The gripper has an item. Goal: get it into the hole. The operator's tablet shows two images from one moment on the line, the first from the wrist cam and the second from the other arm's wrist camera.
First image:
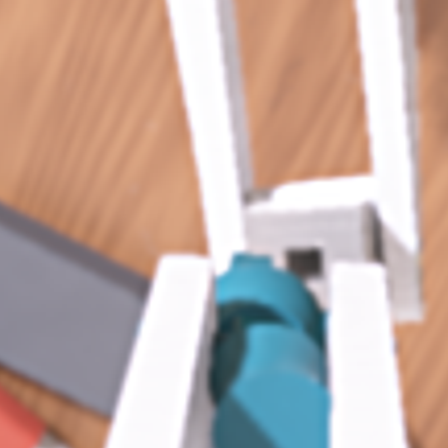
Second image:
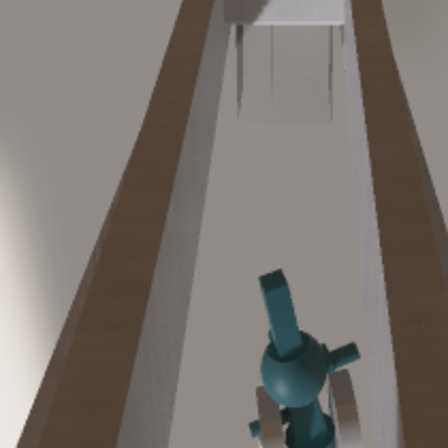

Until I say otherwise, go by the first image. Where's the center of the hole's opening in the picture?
(304, 267)
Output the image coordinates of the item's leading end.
(247, 272)
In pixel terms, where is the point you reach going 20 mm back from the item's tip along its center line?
(258, 326)
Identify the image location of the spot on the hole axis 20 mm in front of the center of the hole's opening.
(282, 287)
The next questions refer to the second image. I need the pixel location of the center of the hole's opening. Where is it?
(285, 103)
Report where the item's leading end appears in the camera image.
(272, 280)
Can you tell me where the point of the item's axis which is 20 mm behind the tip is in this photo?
(294, 369)
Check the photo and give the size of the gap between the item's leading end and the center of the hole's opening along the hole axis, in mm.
29.3
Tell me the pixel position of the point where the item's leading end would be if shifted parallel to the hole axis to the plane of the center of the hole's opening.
(271, 111)
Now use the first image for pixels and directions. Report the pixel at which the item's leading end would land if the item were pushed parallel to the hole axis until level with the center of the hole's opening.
(284, 245)
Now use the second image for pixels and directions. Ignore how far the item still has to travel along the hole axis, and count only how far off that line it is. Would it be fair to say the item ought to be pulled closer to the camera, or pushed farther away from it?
pushed
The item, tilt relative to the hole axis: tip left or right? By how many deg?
10° left
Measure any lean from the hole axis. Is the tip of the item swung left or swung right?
It's swung left.
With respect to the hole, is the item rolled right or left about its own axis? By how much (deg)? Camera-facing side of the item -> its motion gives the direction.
Hard to tell from this view: somewhere between 8° right and 36° right. A closer look or another angle would help.
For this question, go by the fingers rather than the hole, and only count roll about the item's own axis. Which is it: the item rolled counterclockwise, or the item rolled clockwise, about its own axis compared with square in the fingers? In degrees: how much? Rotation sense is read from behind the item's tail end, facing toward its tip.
Hard to tell from this view: probably between 19° clockwise and 9° counterclockwise. I'd look again from closer, or from another side.
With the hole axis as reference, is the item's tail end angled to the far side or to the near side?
Far side
